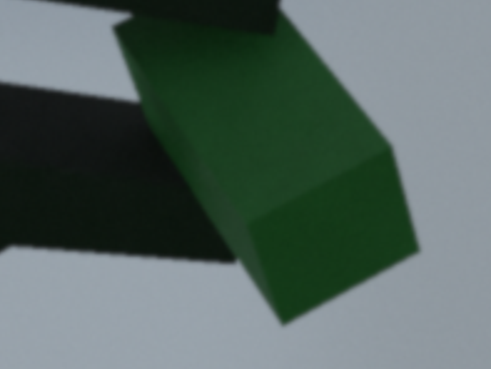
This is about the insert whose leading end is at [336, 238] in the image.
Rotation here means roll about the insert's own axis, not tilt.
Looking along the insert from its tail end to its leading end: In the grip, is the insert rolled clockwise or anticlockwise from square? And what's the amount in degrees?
clockwise, 24 degrees

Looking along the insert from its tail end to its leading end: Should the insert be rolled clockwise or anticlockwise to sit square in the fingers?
anticlockwise

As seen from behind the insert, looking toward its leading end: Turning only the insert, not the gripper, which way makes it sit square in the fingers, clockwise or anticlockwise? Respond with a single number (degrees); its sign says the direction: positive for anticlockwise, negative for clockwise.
24

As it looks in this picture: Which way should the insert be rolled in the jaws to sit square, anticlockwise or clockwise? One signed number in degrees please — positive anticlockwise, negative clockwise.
-24
